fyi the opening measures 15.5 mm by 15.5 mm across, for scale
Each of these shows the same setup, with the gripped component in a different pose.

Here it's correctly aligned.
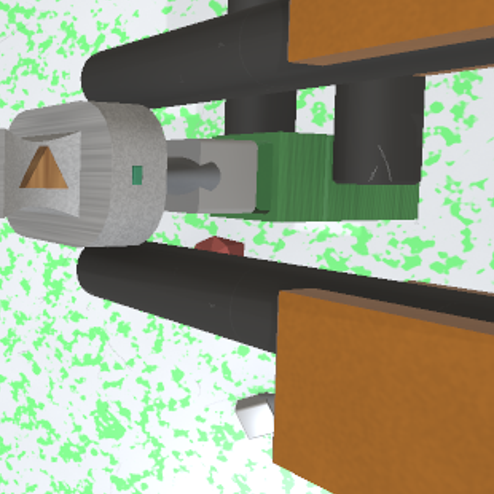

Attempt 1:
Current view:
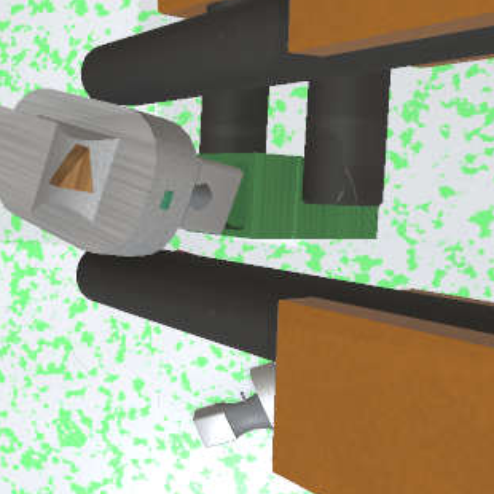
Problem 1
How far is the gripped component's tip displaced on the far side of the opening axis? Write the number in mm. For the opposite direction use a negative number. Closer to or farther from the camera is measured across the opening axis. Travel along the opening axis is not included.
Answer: 0

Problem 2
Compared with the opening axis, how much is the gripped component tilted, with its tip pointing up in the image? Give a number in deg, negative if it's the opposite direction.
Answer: -5.2

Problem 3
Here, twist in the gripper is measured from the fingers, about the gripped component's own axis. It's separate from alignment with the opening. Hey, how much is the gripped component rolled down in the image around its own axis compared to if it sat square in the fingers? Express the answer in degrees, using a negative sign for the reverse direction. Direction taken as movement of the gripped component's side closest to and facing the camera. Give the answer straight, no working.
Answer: 14.9

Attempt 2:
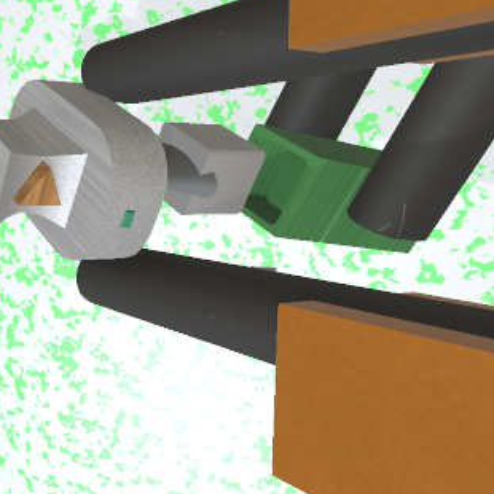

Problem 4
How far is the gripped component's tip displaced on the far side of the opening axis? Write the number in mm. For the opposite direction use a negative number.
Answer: 2

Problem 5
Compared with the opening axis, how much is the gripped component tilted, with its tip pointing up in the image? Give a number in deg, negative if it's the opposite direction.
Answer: 6.6

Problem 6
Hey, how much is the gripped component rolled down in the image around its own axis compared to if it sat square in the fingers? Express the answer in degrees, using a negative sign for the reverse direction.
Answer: 26.9
